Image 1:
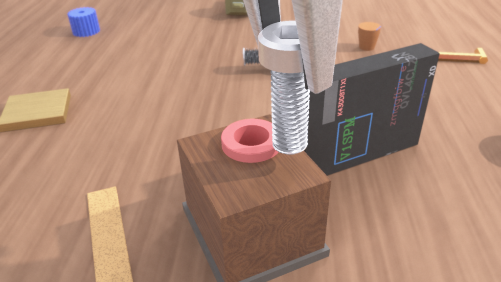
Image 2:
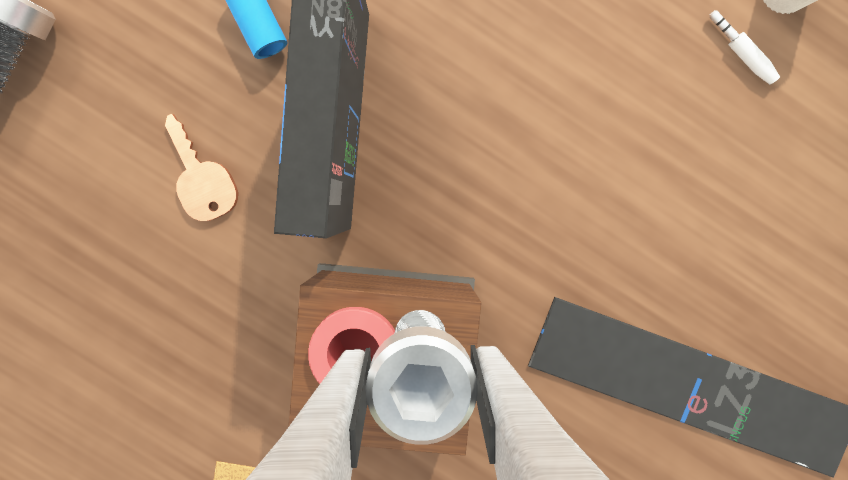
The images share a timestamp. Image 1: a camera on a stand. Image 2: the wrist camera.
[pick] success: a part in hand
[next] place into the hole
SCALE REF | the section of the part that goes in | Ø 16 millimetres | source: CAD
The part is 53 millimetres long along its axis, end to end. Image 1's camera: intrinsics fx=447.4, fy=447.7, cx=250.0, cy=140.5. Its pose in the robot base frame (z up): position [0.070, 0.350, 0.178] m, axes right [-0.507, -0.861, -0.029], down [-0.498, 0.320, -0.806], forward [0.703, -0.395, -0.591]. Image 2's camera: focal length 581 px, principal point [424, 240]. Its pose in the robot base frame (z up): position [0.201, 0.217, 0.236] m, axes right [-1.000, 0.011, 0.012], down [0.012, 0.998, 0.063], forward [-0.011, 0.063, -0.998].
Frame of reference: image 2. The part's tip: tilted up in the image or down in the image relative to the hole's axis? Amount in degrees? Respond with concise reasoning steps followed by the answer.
Tip at [419, 334]
50 mm back along its center line: [421, 388]
If it were straight, that would be at [420, 384]
The difference has a component of 4.2 px down in the image
At about 4.4 px/mm, that's 4.2 / 4.4 = 1.0 mm
Its tail end leans asin(1.0 / 50) = 1° that way, so its tip points up in the image
So: Up, 1 degree

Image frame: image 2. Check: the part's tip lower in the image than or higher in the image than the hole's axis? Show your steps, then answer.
Tip at [419, 334], hole at [353, 355]
Gap along the axis ≈ 4.6 mm
Pushed straight in, it lands at [419, 330]
Its miss has a component of 23.9 px up in the image
Scale that way ≈ 3.11 px/mm
Offset = 23.9 / 3.11 = 7.7 mm
So: Higher

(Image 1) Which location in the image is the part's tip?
[289, 144]

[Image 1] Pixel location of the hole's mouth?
[251, 135]

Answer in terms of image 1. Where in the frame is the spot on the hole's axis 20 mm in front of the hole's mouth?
[250, 98]

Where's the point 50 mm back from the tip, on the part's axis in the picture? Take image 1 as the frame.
[290, 38]

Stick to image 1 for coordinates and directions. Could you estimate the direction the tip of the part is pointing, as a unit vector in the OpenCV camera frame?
[0.04, 0.80, 0.60]

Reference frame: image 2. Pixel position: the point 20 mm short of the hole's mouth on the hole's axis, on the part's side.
[346, 373]

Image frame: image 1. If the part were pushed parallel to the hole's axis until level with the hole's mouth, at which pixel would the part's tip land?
[289, 152]

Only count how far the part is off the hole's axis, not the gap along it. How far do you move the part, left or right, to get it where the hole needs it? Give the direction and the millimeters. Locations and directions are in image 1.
17.5 mm left

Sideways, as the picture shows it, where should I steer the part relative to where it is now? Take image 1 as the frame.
Further left
